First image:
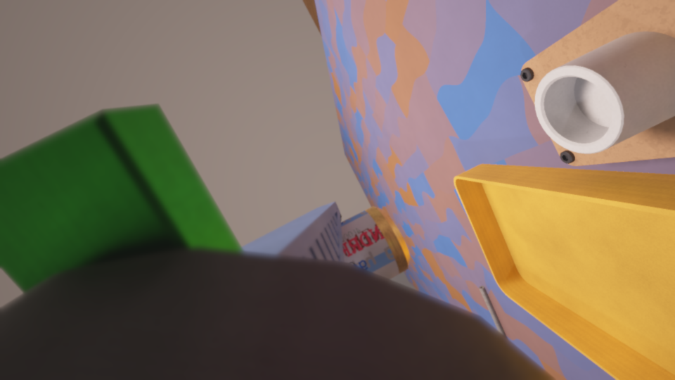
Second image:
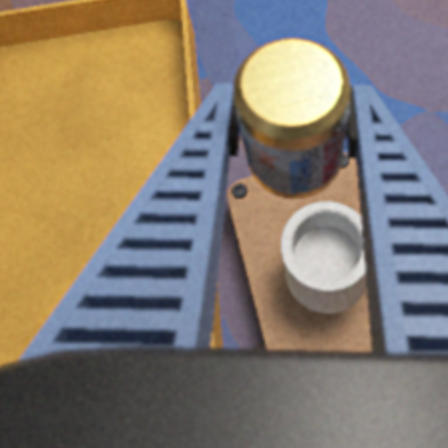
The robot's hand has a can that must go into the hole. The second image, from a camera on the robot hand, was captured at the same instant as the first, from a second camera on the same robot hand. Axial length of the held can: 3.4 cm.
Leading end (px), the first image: (394, 234)
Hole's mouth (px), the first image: (571, 112)
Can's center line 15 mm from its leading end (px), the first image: (352, 256)
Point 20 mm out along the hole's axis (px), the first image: (518, 138)
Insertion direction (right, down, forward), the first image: [0.90, -0.44, -0.01]
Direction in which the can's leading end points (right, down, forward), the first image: [0.89, -0.44, 0.10]
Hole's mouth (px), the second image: (326, 243)
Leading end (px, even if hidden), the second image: (295, 157)
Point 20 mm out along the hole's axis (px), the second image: (326, 218)
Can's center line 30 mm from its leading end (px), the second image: (291, 92)
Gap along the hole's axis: 73.0 mm
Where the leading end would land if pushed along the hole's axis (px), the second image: (305, 268)
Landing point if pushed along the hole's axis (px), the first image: (599, 134)

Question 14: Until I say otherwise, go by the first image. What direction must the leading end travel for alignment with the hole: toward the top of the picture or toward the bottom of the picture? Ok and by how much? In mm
Up, 10.4 mm

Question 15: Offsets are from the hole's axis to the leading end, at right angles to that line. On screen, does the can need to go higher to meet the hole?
Yes

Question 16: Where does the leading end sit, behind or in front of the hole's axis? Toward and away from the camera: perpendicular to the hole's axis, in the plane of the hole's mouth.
In front

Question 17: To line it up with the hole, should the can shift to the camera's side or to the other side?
the other side

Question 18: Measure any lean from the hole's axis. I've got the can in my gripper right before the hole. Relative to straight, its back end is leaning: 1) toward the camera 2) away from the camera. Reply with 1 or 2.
1

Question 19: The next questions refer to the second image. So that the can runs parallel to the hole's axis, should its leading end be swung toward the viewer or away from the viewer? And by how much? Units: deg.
Toward, 5.9 degrees

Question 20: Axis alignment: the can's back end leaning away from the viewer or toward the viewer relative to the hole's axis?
Toward
